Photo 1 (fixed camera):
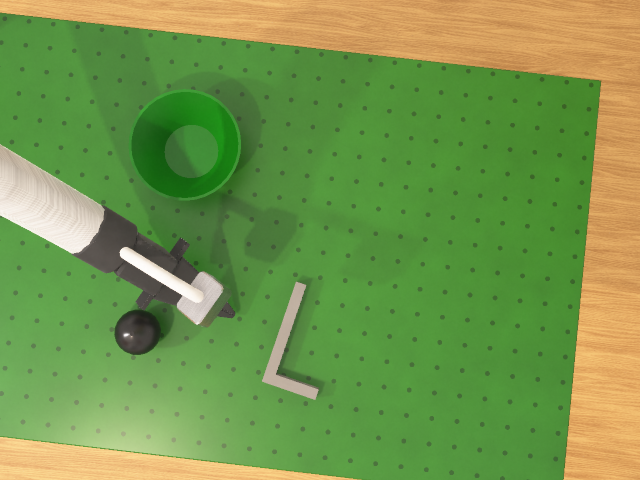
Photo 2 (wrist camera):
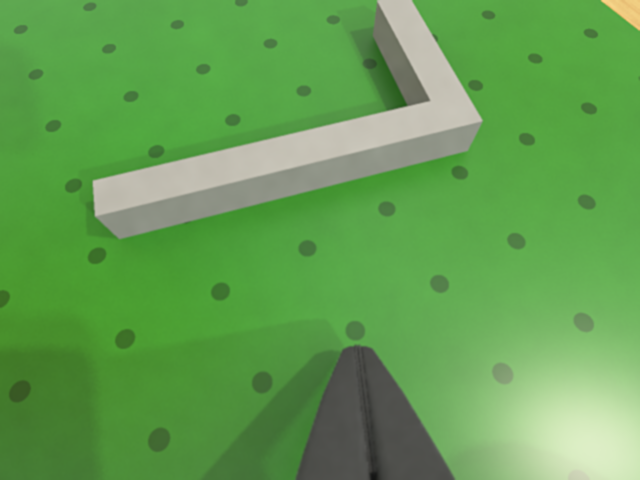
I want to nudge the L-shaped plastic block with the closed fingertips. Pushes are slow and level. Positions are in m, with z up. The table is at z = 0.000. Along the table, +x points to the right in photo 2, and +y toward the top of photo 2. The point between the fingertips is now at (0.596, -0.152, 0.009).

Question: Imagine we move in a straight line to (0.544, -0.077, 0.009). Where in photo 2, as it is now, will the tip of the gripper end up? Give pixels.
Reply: (207, 146)

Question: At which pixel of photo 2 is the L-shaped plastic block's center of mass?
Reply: (334, 130)

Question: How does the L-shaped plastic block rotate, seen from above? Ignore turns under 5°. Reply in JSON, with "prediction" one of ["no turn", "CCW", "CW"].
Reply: {"prediction": "CW"}
